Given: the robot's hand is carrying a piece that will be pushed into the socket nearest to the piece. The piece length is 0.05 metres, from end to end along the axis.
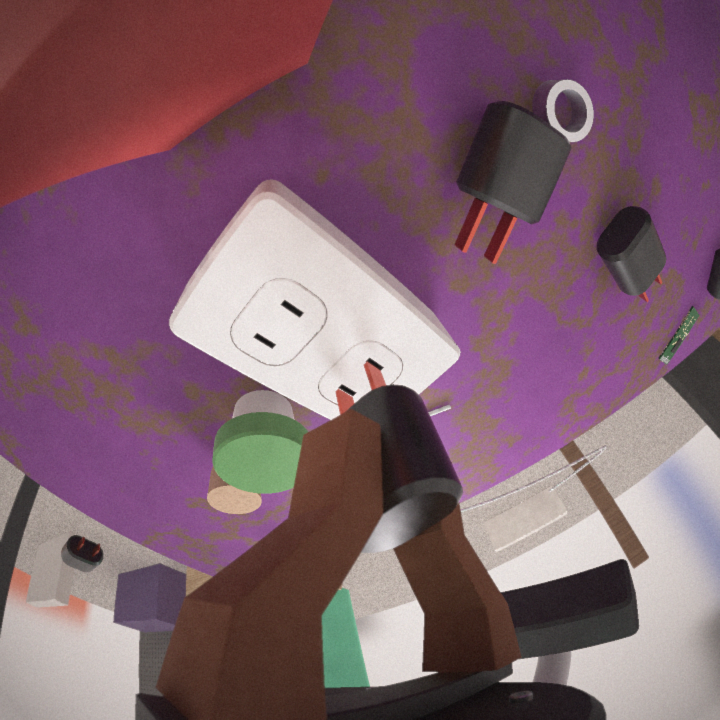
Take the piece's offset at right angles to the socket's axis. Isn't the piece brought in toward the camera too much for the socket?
Yes
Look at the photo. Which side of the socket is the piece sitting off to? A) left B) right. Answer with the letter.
A
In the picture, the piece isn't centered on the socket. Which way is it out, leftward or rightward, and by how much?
Leftward, 1 mm
